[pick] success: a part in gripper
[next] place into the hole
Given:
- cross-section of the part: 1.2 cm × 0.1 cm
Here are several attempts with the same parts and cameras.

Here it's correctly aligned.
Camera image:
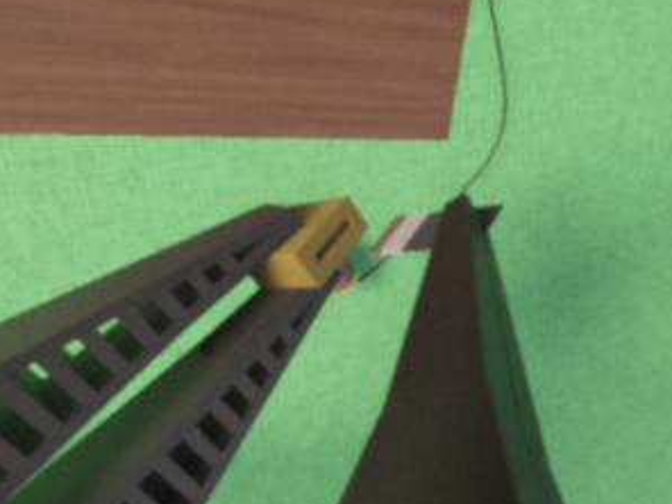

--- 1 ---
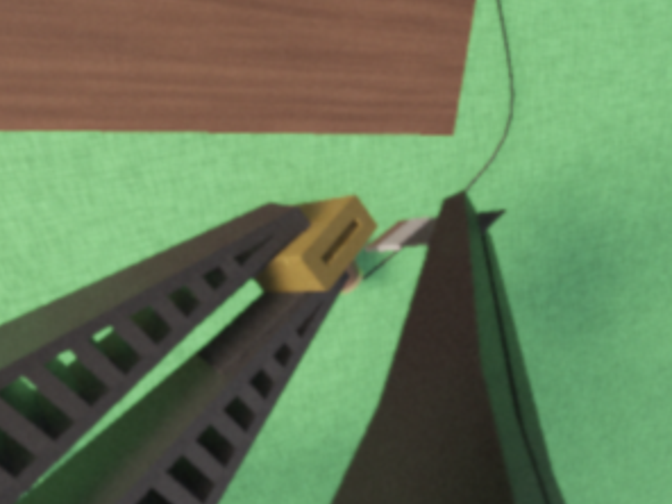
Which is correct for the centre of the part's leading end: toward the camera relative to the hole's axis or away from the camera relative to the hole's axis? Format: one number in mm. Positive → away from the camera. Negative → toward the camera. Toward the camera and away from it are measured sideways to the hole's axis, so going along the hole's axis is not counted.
4
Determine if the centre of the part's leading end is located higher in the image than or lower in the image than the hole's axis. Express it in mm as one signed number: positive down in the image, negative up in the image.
0
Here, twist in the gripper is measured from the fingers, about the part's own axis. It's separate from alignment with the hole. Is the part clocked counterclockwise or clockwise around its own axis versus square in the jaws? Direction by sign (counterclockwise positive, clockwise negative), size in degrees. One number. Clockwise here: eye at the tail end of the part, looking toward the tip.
-12
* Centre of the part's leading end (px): (383, 235)

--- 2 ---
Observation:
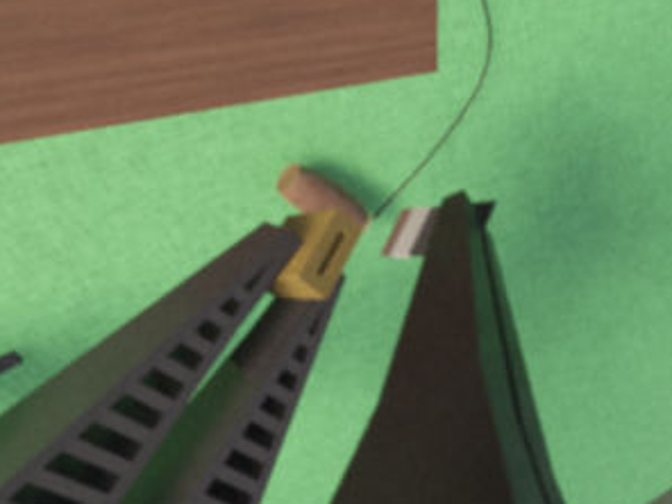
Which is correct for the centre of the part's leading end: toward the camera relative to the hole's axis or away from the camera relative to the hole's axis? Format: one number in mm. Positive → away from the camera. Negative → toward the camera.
-3
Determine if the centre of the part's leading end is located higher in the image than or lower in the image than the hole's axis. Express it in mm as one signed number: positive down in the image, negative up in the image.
-4
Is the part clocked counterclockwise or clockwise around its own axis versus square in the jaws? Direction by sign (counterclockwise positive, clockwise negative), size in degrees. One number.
17
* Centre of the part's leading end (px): (392, 232)

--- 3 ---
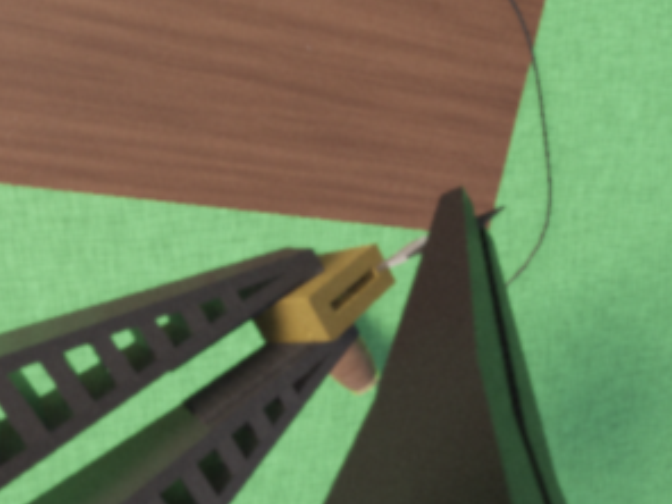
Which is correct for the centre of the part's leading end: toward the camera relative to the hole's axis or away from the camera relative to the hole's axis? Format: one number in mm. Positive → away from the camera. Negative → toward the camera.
12
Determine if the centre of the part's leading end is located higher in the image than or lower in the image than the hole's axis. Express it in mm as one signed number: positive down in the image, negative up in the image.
-6
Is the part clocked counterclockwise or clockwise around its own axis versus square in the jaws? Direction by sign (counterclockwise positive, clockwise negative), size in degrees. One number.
-16
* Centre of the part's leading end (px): (394, 256)

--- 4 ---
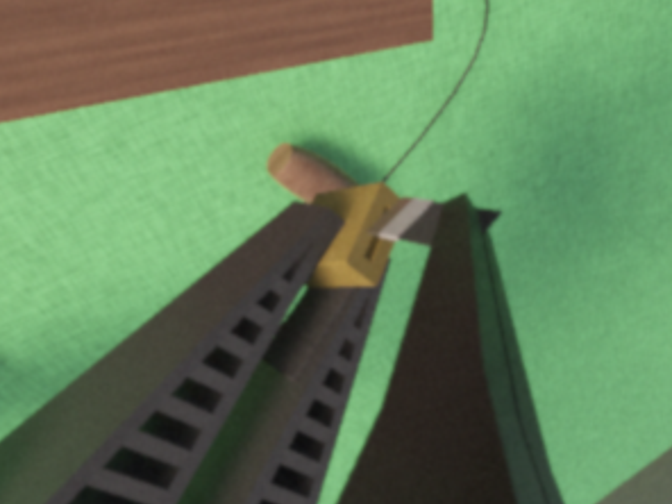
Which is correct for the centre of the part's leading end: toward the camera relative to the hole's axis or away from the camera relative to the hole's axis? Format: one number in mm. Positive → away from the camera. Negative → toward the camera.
1
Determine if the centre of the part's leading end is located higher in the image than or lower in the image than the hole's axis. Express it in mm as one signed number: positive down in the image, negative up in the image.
-4
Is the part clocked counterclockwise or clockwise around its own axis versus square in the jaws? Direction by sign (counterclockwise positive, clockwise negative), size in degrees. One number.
-1
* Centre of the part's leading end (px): (386, 214)
